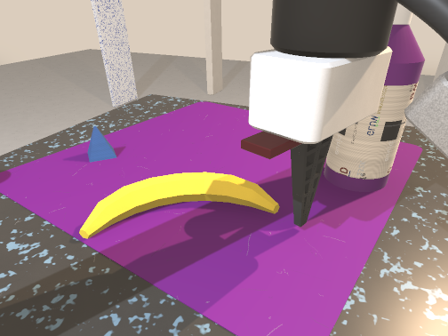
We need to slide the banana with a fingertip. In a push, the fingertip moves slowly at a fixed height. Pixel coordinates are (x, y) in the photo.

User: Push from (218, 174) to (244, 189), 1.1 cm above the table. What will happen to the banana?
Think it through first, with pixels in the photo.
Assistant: In the photo, it goes mostly right.
The center of mass is at (181, 194).
The push's line passes above the center of mass.
Pushing right, above the center of mass, turns it clockwise.
Answer: It slides, and turns clockwise by about 10° (seen from above).
